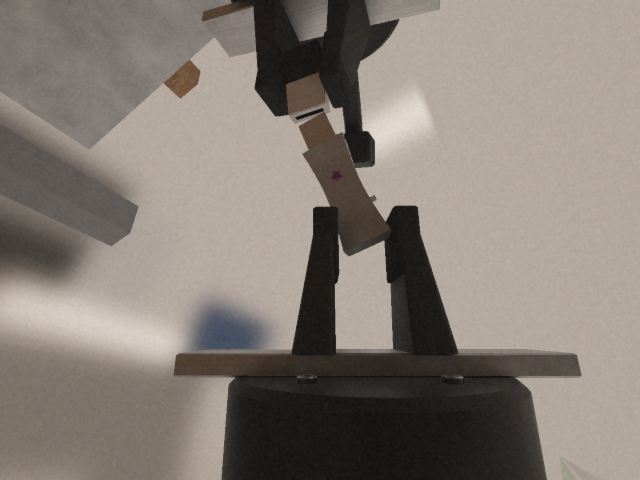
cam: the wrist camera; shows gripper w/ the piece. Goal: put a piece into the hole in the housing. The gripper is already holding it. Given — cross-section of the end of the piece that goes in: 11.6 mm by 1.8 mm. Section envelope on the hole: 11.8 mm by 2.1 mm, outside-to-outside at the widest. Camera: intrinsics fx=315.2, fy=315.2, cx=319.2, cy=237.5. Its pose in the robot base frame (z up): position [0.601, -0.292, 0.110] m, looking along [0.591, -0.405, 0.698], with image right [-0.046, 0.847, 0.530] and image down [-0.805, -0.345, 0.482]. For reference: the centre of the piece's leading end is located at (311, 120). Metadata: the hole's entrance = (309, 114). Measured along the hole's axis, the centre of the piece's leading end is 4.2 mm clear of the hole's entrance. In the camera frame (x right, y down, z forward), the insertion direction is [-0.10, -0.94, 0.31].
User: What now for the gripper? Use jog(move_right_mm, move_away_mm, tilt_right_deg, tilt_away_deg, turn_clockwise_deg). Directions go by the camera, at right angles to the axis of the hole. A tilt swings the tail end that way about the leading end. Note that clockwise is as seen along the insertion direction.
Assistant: jog(-0.6, 1.4, -15, 3, -1)
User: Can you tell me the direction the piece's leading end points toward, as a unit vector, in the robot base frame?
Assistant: [0.93, -0.14, -0.35]
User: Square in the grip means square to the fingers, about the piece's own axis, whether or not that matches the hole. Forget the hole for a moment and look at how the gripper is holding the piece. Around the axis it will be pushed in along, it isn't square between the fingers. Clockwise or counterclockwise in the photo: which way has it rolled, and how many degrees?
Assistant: counterclockwise, 18 degrees
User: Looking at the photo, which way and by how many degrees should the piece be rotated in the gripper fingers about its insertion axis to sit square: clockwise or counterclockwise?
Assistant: clockwise, 18°
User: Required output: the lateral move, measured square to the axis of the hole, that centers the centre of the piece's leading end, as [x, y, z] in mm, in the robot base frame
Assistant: [0.4, -1.2, 0.9]
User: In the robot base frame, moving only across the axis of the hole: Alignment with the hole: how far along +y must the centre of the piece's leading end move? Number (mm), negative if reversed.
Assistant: -1.2
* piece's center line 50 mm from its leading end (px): (362, 229)
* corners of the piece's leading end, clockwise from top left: (298, 125), (323, 111), (325, 114), (300, 128)
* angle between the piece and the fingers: 21°
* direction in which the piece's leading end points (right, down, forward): [-0.35, -0.87, 0.36]
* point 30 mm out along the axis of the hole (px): (317, 180)
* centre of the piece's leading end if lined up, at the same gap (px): (310, 122)
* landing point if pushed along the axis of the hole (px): (310, 111)
